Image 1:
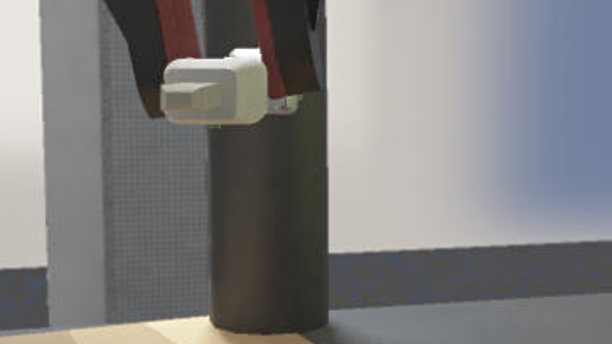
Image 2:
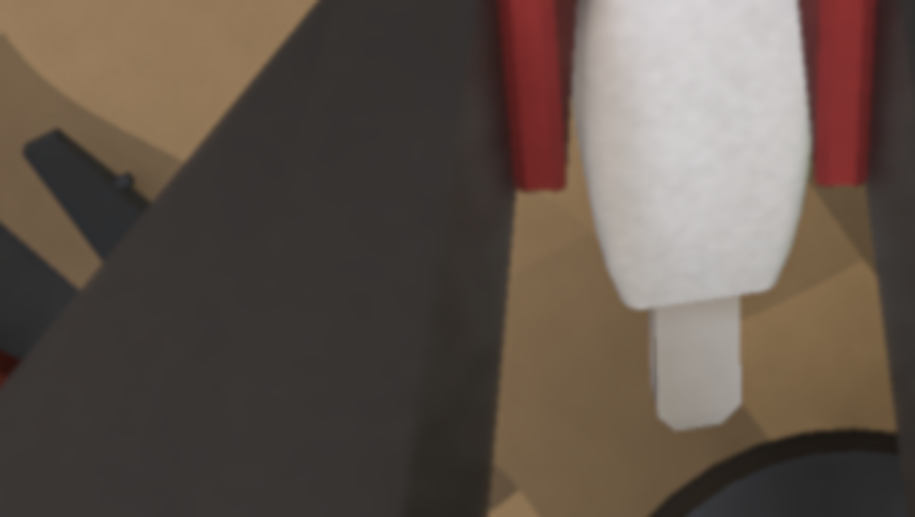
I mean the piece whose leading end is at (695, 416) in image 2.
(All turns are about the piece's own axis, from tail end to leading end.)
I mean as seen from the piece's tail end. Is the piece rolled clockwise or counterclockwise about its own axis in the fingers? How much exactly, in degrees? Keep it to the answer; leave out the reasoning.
counterclockwise, 10 deg
